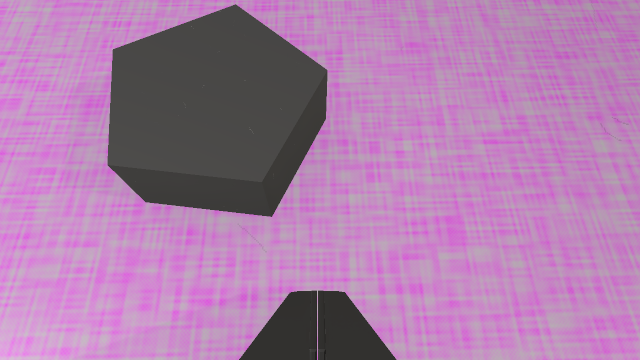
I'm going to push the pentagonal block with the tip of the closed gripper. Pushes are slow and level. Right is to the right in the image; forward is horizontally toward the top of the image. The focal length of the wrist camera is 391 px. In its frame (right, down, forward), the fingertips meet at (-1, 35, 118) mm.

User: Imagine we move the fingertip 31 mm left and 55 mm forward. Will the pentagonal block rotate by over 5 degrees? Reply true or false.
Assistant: false

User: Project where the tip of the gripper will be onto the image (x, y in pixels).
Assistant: (232, 139)

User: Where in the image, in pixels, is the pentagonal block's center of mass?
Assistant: (219, 113)

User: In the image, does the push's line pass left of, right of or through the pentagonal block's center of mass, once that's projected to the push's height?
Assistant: Through it

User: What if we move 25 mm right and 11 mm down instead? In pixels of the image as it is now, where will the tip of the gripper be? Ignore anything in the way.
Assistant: (392, 302)

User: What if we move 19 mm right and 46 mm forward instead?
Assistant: (372, 163)

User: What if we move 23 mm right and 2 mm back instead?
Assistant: (392, 302)
